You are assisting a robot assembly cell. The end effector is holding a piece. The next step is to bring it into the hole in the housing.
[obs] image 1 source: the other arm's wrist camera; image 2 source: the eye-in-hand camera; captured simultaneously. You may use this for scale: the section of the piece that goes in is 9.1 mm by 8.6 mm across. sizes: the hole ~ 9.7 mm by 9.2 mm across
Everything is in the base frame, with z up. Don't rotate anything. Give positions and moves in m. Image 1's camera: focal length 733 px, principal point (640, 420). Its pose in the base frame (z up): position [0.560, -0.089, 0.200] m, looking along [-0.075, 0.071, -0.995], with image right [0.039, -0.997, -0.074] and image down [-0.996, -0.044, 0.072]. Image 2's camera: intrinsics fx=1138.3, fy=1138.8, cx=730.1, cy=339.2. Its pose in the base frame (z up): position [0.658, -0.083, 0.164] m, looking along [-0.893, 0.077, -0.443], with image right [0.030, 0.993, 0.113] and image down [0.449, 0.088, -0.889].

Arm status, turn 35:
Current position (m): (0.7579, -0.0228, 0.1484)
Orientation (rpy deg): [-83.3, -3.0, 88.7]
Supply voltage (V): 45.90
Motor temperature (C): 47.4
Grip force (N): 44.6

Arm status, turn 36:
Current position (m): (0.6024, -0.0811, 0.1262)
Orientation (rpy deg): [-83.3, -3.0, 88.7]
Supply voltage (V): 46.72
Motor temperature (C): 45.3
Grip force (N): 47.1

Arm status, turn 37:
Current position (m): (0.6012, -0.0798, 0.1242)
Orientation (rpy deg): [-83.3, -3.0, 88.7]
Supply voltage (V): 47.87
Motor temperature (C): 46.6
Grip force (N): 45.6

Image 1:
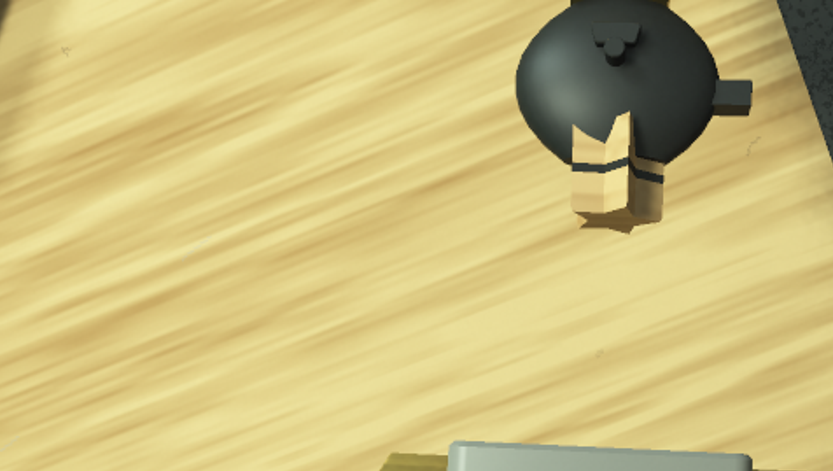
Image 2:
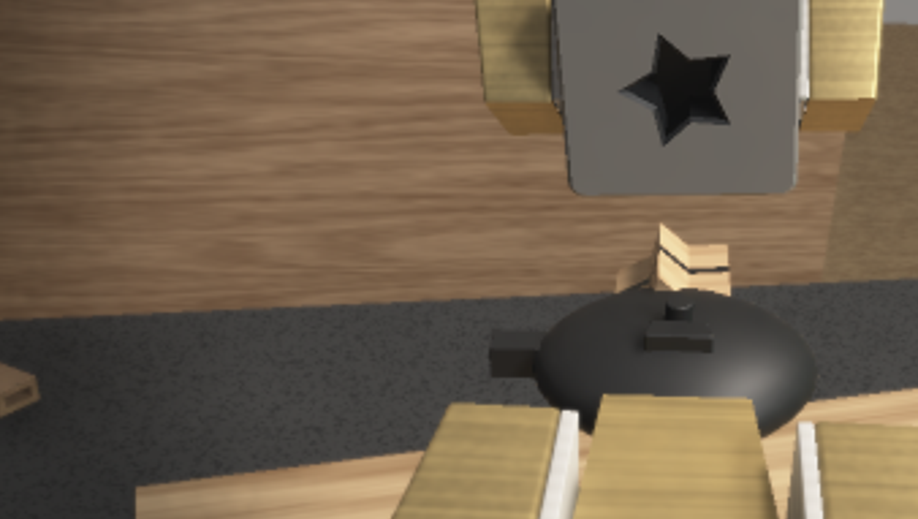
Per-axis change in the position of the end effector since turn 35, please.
(-0.1567, -0.0570, -0.0242)

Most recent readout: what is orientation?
[-83.3, -3.0, 88.7]
